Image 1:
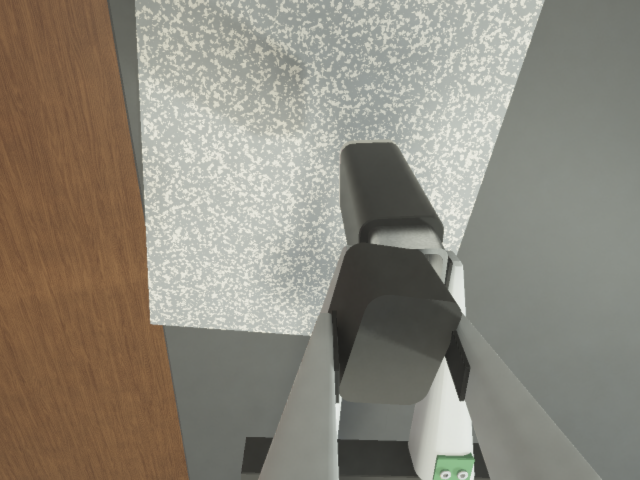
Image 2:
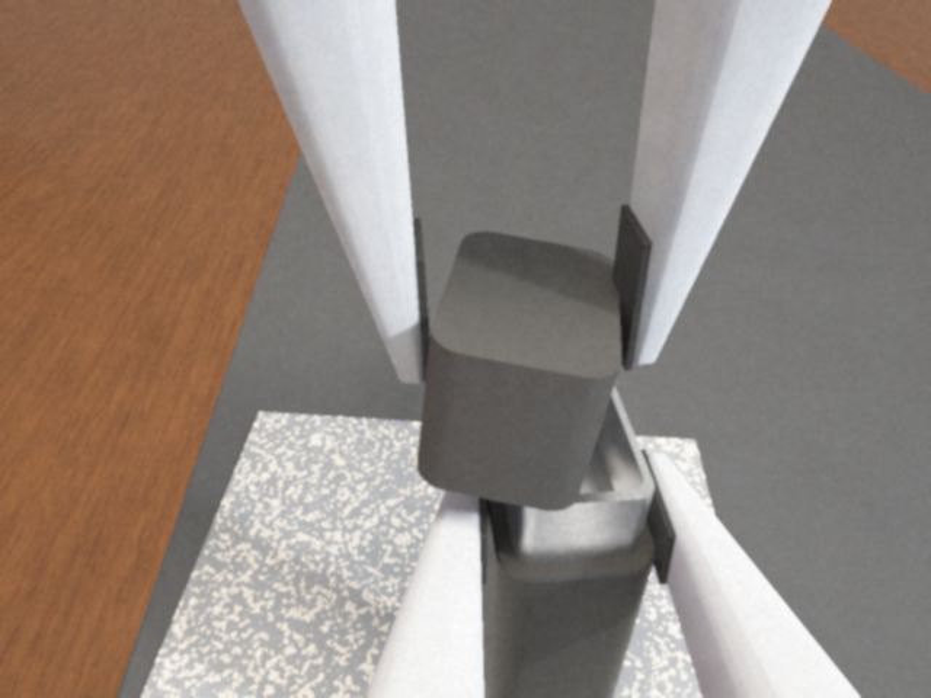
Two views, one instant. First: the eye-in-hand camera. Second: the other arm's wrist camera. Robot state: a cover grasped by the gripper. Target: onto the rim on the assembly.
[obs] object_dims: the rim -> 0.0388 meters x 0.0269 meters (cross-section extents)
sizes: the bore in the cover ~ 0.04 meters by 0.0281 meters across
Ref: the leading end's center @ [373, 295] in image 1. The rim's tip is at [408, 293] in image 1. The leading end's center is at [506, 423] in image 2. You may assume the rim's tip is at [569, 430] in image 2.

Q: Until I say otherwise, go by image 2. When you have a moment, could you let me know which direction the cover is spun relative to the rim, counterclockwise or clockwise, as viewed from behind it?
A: Clockwise
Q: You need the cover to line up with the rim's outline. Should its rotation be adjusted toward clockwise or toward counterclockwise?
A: It should be adjusted toward counterclockwise.
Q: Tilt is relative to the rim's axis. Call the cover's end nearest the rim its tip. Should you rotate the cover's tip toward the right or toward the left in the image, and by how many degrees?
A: Toward the right, 5.8°
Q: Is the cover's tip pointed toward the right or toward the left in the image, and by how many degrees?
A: Toward the left, 5.8°
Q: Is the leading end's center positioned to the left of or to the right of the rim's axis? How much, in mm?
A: 13 mm left
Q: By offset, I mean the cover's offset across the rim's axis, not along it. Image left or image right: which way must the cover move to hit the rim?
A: Image right
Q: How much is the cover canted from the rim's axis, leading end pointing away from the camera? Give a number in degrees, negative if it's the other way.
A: -2.1
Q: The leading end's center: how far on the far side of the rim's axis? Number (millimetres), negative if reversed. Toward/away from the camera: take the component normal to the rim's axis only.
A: -2
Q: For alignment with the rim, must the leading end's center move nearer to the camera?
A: No
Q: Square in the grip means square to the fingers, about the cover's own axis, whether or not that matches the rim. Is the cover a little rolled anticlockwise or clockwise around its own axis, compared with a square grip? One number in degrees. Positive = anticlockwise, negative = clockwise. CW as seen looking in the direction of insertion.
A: -14.4
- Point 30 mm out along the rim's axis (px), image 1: [427, 346]
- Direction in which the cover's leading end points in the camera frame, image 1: [-0.15, -0.48, 0.87]
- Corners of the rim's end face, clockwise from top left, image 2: [495, 375], [608, 369], [660, 497], [521, 507]
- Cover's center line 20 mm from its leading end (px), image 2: [522, 347]
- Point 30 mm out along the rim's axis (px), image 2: [586, 315]
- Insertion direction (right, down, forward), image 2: [-0.01, 0.79, 0.61]
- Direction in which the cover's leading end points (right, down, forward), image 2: [-0.12, 0.80, 0.59]
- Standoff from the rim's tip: 2 mm
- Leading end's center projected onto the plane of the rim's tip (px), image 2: [505, 431]
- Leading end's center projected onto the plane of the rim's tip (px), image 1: [373, 292]
